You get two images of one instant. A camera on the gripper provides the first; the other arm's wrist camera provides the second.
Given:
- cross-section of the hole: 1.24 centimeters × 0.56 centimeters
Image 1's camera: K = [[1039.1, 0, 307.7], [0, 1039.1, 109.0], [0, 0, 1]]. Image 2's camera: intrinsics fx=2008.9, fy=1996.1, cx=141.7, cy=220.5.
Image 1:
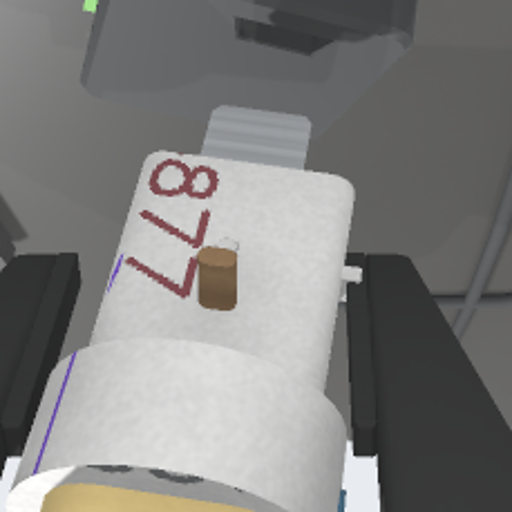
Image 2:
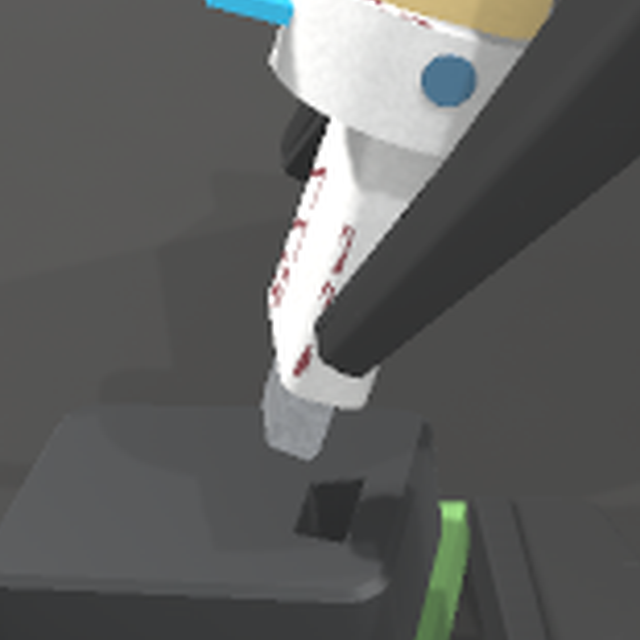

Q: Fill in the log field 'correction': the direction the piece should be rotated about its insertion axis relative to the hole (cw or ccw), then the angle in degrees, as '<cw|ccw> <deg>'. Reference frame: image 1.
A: cw 17

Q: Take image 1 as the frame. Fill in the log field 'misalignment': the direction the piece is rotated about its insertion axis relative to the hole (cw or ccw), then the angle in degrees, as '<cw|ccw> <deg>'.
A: ccw 17

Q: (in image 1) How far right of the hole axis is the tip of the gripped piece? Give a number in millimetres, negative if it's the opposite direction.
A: -0.5

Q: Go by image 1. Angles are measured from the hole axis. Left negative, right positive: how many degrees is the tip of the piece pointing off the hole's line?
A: 3°

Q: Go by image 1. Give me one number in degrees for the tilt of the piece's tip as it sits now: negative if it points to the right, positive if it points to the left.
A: -3°

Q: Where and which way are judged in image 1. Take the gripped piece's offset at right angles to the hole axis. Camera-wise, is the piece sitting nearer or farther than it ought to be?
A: farther

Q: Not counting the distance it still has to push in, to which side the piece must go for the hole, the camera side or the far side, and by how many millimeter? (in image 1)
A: To the camera side, 3.6 mm.

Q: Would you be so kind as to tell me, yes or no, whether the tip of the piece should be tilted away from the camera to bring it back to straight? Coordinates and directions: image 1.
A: No

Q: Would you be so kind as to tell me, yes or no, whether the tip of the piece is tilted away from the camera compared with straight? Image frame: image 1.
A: Yes
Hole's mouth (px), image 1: (280,38)
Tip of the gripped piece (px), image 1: (263,123)
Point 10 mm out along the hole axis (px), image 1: (268,115)
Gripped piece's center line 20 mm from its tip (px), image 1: (233,255)
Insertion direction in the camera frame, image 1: [0.13, -0.93, 0.35]
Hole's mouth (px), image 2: (329,508)
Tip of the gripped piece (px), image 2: (285,431)
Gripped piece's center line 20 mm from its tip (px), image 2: (342,268)
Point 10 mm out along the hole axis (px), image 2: (319,429)
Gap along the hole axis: 9.8 mm
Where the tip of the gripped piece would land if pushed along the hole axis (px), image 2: (296,508)
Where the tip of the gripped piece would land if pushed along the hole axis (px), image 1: (274,49)
